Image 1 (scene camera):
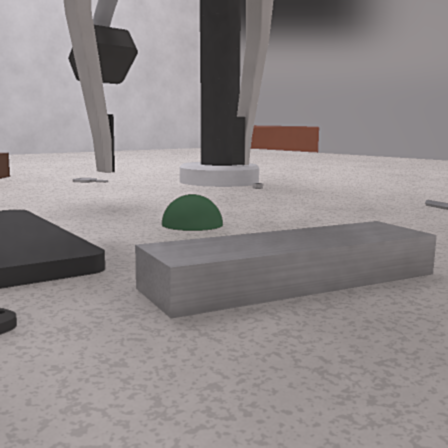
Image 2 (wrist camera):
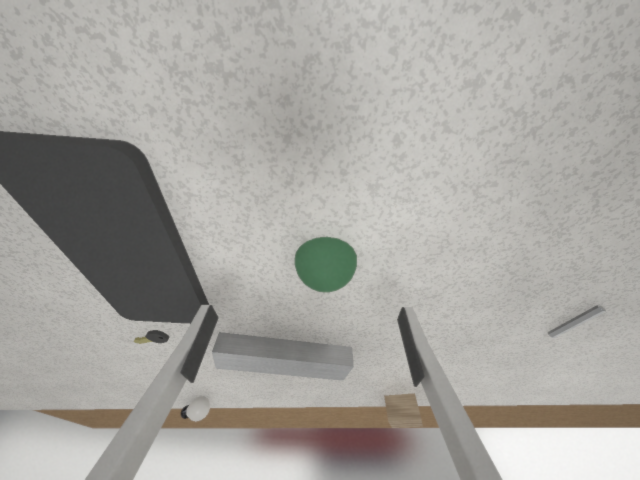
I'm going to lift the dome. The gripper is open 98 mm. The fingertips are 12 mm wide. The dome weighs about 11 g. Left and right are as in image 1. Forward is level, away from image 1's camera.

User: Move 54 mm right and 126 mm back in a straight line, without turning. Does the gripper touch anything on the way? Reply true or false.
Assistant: false
